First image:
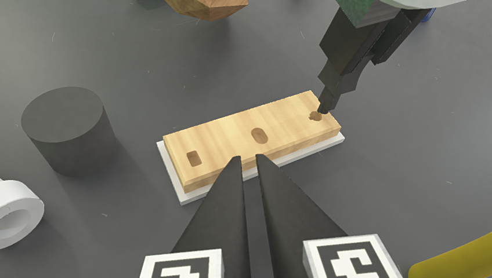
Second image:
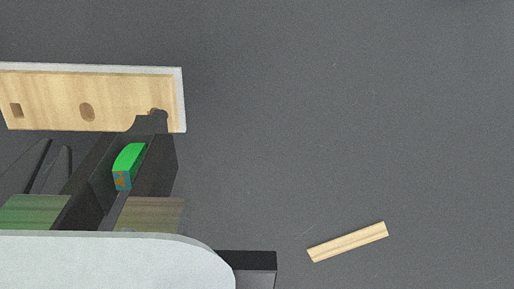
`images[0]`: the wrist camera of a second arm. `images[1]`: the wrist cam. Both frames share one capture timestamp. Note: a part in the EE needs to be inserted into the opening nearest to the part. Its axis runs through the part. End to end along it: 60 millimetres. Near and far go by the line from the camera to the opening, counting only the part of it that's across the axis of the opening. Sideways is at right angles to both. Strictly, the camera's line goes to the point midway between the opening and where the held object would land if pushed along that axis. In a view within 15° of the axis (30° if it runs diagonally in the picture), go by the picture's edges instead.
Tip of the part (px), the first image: (323, 110)
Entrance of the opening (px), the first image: (316, 116)
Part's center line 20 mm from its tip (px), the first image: (336, 82)
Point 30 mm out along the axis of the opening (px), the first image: (333, 73)
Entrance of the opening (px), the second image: (155, 113)
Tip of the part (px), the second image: (162, 114)
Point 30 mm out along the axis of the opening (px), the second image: (135, 138)
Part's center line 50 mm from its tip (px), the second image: (132, 164)
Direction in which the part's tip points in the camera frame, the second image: [-0.09, -0.45, 0.89]
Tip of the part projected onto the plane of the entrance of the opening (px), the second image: (163, 113)
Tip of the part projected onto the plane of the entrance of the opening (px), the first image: (322, 113)

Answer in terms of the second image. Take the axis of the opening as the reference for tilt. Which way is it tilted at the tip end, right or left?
left

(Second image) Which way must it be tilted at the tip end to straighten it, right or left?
right

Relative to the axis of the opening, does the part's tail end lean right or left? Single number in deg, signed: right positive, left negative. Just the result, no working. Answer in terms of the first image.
2

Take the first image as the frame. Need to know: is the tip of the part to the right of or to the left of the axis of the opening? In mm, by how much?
Right, 2 mm

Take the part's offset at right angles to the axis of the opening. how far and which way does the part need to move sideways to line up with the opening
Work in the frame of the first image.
2 mm left
